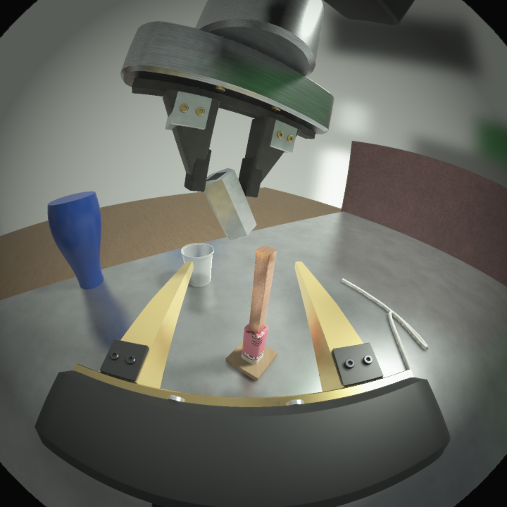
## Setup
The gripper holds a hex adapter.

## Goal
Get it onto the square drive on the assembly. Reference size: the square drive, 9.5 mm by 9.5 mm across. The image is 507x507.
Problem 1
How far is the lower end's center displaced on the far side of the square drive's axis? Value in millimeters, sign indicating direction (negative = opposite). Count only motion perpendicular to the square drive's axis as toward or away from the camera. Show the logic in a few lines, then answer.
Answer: Lower end at (240, 229), square drive at (266, 249)
Gap along the axis ≈ 7.2 mm
Pushed straight on, it lands at (239, 239)
Its miss has a component of 7.7 px further from the camera
Scale that way ≈ 0.65 px/mm
Offset = 7.7 / 0.65 = 11.8 mm
Final answer: 11.8
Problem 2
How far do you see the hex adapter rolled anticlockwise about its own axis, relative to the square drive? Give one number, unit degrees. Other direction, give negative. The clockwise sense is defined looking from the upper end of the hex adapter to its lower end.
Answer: -1
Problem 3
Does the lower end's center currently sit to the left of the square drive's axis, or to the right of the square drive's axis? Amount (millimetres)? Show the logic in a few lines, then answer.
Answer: Lower end at (240, 229), square drive at (266, 249)
Gap along the axis ≈ 7.2 mm
Pushed straight on, it lands at (239, 239)
Its miss has a component of 27.5 px to the left
Scale that way ≈ 1.59 px/mm
Offset = 27.5 / 1.59 = 17.3 mm
Final answer: 17.3 mm left
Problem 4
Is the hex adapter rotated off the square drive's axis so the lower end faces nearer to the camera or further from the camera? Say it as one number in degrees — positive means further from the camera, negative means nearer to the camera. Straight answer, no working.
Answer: 15
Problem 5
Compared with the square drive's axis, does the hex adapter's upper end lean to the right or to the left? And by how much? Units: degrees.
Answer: 23 degrees left
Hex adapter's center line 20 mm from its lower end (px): (228, 203)
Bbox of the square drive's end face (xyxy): [255, 245, 277, 254]
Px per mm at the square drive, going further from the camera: 0.7
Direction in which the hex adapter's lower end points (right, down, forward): [0.33, 0.73, 0.60]
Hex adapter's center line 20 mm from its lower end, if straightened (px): (242, 198)
